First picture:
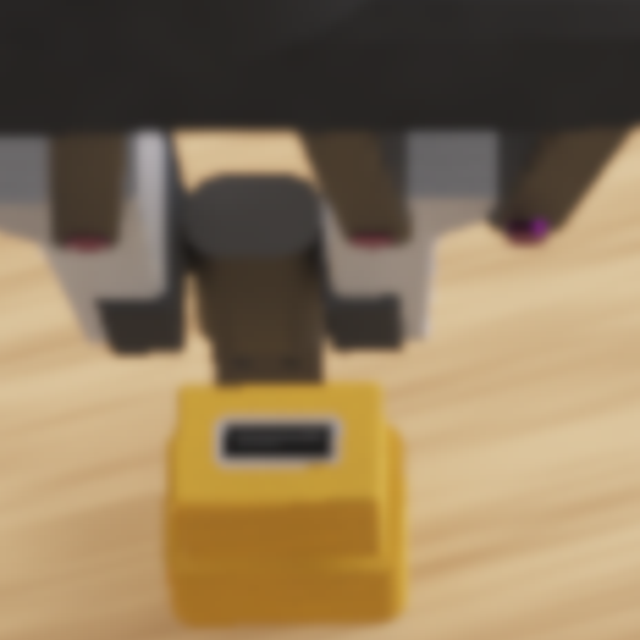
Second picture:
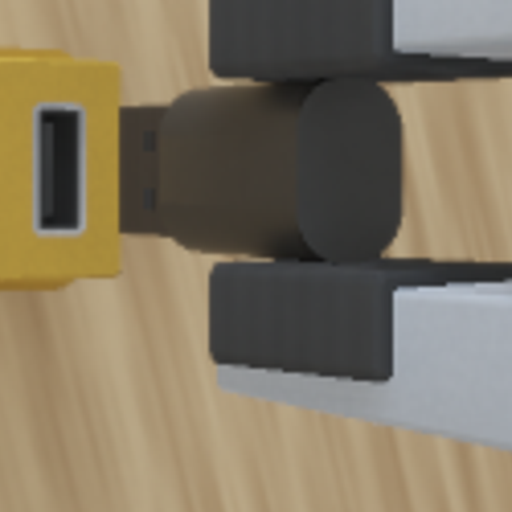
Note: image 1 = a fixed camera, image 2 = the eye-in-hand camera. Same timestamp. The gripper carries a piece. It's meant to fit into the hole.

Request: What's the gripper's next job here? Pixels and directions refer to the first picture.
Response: It's lined up and straight, so push it straight in.
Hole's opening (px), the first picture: (278, 440)
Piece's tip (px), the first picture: (270, 370)
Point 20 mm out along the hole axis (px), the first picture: (268, 350)
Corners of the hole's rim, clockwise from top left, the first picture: (222, 422), (335, 420), (334, 459), (221, 461)
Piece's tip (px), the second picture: (137, 170)
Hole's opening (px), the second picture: (59, 169)
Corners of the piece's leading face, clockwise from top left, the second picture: (116, 106), (157, 107), (157, 233), (116, 233)
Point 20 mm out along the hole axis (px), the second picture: (160, 169)
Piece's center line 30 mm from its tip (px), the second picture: (330, 170)
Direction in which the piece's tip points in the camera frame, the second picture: [-0.43, 0.00, 0.90]
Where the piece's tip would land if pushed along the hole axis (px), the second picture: (59, 170)
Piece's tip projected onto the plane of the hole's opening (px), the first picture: (277, 441)
